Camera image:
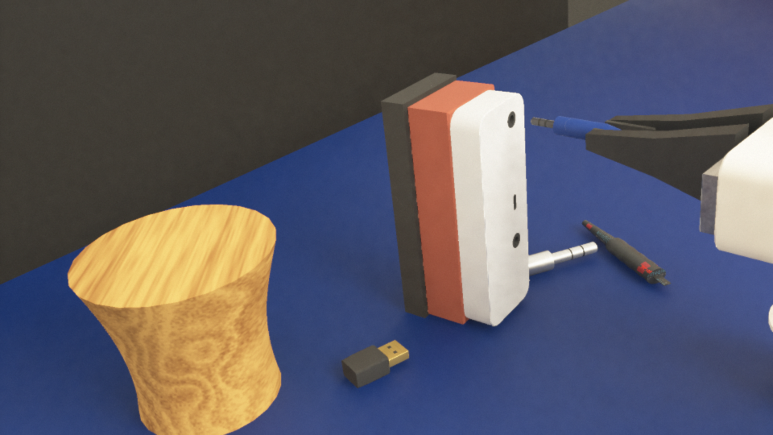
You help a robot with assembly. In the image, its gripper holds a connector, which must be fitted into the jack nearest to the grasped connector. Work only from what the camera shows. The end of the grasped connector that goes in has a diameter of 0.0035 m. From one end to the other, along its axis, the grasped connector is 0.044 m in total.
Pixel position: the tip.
(532, 120)

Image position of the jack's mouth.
(511, 119)

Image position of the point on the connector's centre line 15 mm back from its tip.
(560, 125)

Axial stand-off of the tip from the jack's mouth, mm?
11.0 mm

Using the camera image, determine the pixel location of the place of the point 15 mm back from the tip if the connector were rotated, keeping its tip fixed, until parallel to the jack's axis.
(562, 124)

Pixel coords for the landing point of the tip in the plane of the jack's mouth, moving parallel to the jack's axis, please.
(511, 118)

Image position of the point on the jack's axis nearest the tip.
(532, 122)

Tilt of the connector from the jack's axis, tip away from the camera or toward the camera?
Away
